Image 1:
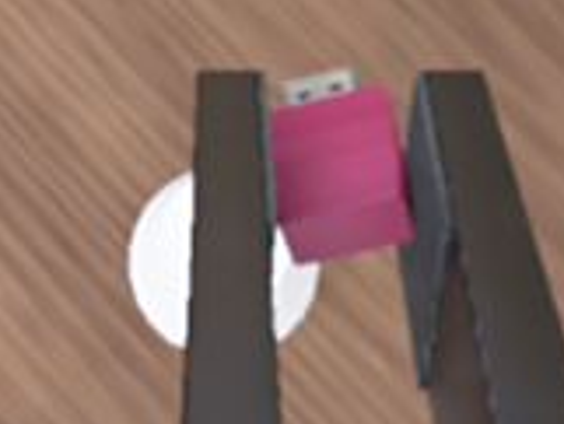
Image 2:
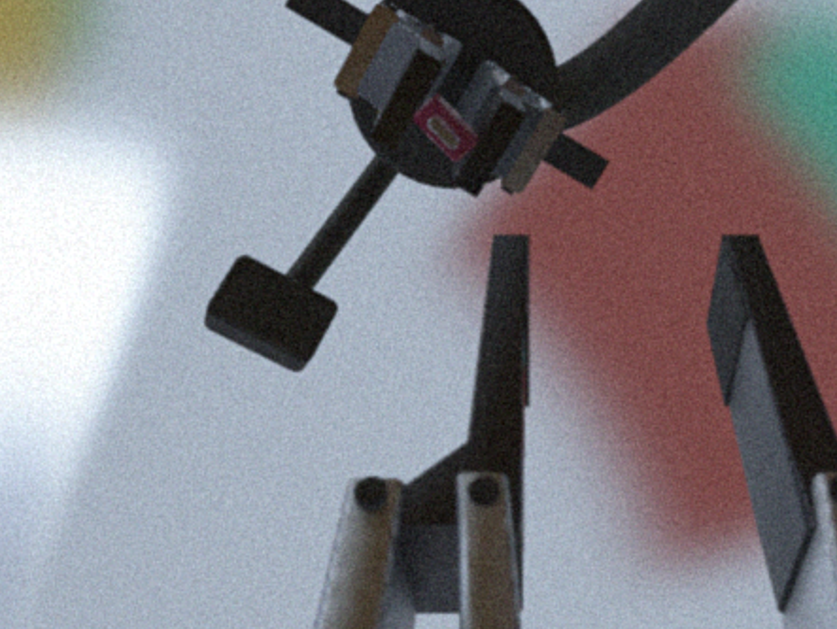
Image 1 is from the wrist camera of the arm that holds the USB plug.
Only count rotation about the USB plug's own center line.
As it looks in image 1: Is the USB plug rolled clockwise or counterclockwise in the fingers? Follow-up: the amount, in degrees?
counterclockwise, 16°
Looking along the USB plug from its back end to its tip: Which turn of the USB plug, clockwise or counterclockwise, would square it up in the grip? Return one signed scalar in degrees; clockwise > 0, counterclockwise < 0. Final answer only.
16
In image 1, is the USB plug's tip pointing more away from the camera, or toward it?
away
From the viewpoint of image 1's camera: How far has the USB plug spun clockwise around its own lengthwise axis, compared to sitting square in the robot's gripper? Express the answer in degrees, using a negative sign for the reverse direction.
-16
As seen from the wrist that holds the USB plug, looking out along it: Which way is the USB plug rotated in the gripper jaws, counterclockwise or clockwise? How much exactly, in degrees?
counterclockwise, 16°
